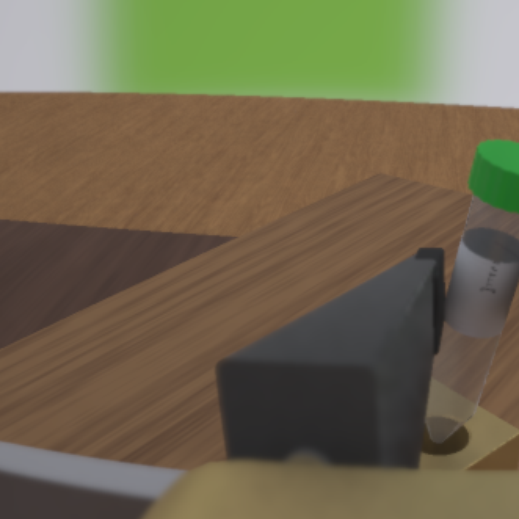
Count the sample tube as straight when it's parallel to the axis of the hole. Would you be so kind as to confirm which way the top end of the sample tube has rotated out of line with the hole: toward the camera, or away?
Toward
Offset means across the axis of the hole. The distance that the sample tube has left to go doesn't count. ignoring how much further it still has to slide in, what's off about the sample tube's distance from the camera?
it's too close
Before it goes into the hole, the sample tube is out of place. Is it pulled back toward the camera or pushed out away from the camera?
Pulled back
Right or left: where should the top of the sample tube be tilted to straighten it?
left
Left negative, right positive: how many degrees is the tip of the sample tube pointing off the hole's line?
-10°
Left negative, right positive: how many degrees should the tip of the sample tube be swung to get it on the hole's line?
10°
